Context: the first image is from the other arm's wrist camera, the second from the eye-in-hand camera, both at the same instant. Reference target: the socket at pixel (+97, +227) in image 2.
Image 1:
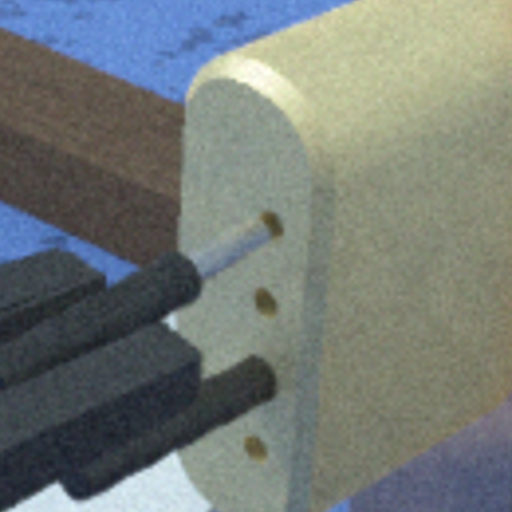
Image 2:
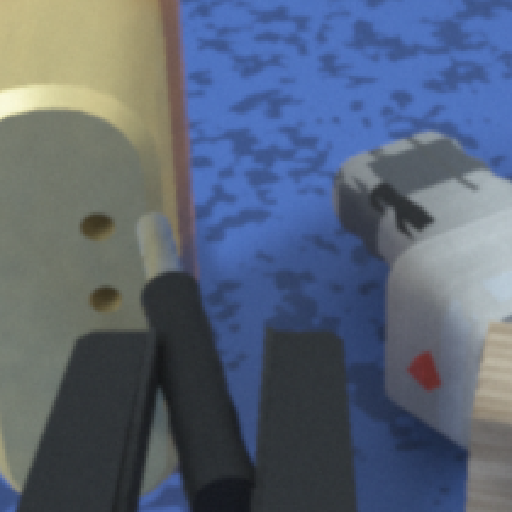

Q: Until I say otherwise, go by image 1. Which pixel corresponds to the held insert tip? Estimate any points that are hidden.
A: (256,233)

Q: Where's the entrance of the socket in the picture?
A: (270,226)

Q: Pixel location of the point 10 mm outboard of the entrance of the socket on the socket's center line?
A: (206,257)

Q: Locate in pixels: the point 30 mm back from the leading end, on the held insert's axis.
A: (72,340)

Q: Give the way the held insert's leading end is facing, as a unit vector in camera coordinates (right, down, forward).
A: [0.56, -0.35, 0.75]

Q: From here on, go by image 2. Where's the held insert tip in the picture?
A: (152,226)

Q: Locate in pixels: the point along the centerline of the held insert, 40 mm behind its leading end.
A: (220,486)

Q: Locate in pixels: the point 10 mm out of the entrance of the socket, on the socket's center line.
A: (92,281)

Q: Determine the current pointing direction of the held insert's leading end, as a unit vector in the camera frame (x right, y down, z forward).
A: [-0.26, -0.38, 0.89]

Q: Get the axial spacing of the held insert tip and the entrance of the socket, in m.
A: 0.0095 m

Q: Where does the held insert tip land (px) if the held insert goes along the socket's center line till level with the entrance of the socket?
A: (153,177)

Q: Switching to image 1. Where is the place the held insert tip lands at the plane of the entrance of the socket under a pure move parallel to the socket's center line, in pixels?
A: (318,203)

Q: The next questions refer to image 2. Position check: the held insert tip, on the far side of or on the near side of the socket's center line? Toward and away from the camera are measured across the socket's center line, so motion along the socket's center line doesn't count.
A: Near side

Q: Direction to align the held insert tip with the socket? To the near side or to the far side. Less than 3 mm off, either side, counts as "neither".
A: Far side

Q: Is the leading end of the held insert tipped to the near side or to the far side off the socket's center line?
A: Far side

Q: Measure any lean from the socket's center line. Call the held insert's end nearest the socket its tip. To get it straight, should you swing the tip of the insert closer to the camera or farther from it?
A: closer

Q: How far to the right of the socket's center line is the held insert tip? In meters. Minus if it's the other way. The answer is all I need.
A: 0.0059
